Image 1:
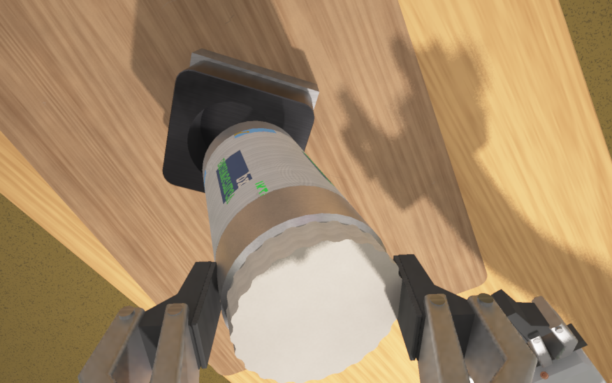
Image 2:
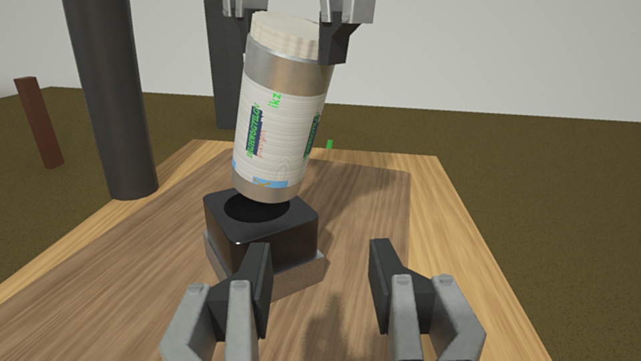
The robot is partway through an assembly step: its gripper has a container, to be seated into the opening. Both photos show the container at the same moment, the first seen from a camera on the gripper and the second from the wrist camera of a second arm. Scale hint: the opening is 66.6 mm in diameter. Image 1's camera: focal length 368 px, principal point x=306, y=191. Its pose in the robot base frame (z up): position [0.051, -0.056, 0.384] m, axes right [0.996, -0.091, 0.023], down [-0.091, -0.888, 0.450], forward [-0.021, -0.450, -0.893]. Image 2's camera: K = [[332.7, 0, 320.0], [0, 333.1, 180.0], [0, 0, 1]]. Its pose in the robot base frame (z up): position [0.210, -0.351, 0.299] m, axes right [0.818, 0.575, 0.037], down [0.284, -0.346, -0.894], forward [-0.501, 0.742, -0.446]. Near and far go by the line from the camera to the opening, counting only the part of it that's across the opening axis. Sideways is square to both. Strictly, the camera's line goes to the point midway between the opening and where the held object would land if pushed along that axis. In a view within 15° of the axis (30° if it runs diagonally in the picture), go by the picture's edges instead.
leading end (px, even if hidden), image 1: x=253, y=168
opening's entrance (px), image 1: x=232, y=146
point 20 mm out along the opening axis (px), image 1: x=228, y=156
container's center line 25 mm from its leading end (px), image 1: x=260, y=183
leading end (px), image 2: x=266, y=181
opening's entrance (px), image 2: x=257, y=204
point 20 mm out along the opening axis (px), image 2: x=256, y=187
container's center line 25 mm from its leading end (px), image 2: x=270, y=159
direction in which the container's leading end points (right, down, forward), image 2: [-0.25, 0.78, 0.57]
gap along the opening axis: 34.7 mm
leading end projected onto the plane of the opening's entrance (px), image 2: x=267, y=212
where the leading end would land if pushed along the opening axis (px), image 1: x=258, y=150

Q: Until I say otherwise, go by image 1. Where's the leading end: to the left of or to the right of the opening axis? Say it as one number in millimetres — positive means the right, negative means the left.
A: 18.5

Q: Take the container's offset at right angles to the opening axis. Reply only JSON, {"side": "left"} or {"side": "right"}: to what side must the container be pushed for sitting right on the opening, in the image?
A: {"side": "left"}

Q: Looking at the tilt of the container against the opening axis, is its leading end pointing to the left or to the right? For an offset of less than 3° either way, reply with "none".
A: left

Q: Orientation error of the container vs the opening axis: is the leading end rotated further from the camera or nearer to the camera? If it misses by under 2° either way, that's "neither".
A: further

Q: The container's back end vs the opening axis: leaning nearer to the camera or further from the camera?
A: nearer

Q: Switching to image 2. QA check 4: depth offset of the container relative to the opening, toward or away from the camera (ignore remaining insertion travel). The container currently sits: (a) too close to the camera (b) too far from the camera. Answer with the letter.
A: a

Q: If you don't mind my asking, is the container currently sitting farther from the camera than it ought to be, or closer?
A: closer
